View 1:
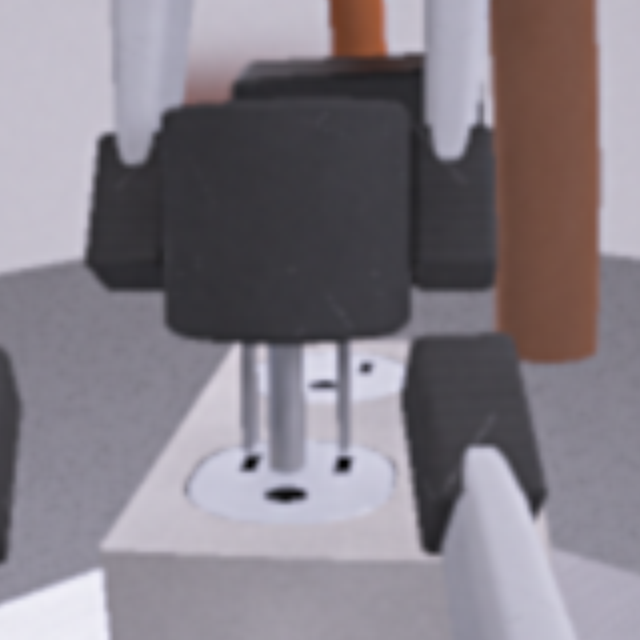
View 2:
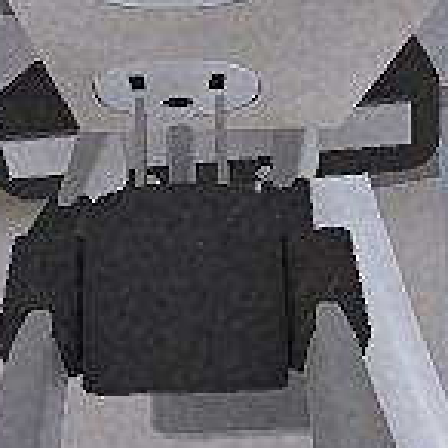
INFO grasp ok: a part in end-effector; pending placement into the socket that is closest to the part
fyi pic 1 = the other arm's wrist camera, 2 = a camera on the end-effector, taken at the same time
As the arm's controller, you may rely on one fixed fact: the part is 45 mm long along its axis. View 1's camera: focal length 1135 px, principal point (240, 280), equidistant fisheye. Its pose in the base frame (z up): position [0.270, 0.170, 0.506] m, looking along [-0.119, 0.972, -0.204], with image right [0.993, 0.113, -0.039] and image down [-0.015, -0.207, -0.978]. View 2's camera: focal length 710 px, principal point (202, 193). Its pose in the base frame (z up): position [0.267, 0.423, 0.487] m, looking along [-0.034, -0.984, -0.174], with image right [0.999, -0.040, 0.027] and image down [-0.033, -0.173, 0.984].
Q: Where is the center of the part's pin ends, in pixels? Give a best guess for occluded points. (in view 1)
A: (292, 458)

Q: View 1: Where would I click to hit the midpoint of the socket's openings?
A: (292, 477)

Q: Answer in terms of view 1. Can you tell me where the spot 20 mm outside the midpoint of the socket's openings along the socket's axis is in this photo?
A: (287, 331)

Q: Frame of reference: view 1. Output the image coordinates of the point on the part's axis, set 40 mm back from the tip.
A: (288, 147)

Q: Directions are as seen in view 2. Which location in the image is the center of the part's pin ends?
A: (180, 114)

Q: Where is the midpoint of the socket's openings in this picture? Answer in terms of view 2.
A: (177, 92)

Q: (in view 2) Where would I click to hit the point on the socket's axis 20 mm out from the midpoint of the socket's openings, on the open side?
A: (180, 210)

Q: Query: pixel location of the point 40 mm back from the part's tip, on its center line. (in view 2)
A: (185, 357)

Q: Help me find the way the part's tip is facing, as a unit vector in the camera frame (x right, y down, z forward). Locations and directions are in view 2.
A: [-0.03, -0.96, 0.29]

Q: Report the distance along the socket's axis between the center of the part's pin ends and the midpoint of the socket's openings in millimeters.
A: 3 mm

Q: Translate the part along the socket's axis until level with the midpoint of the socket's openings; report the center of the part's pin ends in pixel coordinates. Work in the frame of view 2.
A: (180, 95)

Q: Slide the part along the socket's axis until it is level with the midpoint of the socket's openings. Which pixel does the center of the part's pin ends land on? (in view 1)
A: (293, 482)

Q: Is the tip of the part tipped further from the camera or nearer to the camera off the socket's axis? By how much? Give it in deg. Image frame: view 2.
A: Further, 7°

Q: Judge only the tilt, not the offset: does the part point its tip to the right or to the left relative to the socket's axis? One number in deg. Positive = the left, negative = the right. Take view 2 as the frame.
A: 0

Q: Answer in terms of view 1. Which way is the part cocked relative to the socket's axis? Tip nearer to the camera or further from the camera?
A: Nearer
